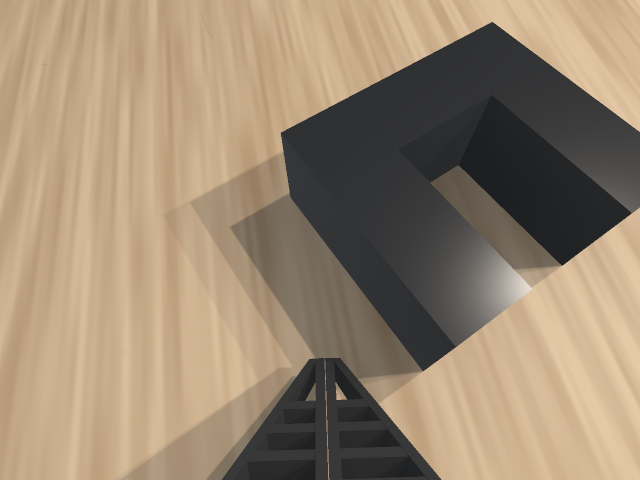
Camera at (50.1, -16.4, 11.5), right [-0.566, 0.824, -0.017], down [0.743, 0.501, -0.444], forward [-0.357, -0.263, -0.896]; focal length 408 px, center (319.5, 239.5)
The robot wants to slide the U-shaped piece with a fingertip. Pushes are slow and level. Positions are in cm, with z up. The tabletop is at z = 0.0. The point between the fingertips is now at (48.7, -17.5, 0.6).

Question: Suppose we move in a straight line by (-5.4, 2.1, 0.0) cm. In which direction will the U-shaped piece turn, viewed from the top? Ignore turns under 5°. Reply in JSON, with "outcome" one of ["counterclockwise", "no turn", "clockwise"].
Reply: {"outcome": "counterclockwise"}

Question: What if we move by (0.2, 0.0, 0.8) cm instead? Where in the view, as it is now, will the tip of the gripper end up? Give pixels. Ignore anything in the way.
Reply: (320, 368)

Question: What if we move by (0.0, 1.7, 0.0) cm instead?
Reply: (381, 407)
